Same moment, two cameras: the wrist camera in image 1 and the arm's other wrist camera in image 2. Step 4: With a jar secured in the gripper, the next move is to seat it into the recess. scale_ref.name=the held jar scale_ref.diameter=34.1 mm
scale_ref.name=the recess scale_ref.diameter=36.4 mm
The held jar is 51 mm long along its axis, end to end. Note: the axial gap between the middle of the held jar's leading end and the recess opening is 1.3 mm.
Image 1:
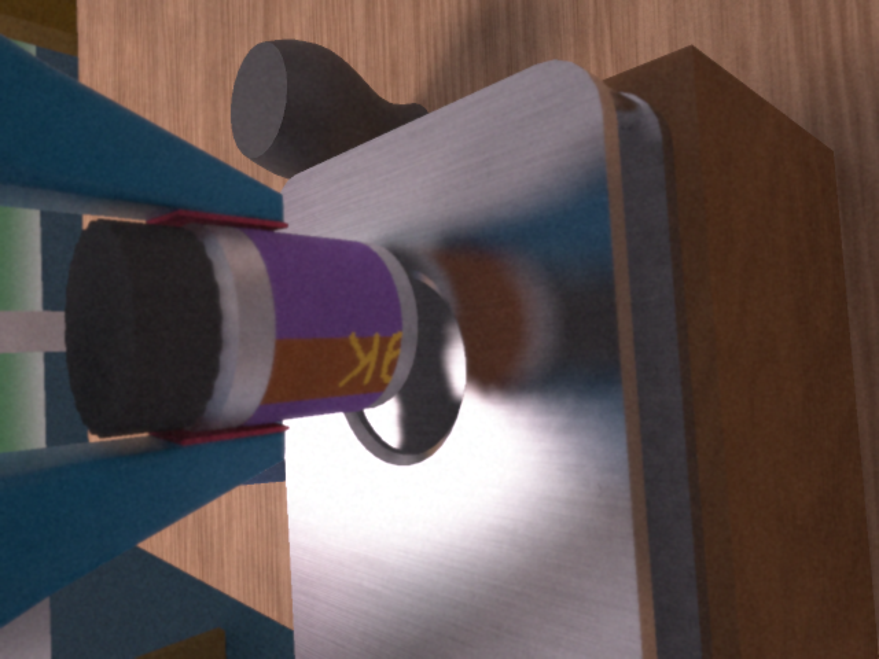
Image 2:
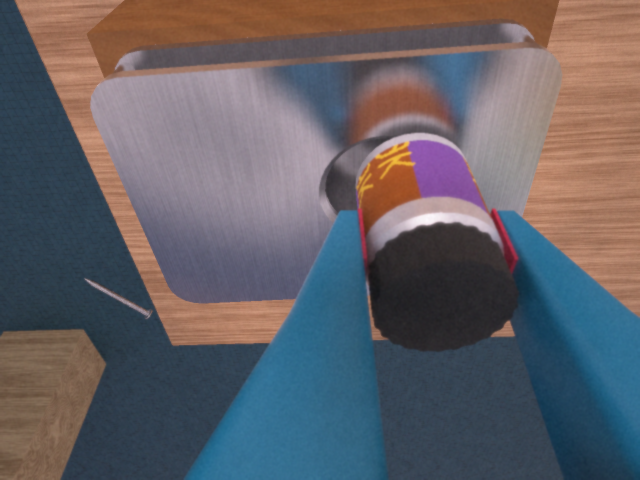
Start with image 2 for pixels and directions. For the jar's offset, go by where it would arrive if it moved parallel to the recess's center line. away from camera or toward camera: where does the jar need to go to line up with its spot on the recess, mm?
away from camera, 3.4 mm

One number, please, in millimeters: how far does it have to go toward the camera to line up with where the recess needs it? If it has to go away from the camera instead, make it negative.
-3.4 mm

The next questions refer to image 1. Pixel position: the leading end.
[368, 326]

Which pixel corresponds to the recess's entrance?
[392, 366]

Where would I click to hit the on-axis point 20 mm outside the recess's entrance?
[307, 371]

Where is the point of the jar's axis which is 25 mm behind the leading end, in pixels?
[258, 327]

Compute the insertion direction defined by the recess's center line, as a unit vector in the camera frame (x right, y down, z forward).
[0.71, -0.01, 0.71]

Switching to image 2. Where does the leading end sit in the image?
[410, 179]

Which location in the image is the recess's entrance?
[382, 192]

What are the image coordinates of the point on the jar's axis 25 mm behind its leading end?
[424, 232]

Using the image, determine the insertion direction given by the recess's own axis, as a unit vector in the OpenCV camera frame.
[0.00, -0.67, 0.74]

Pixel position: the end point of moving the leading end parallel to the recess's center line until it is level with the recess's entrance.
[409, 176]

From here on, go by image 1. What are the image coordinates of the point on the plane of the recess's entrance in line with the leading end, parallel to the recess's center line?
[373, 326]
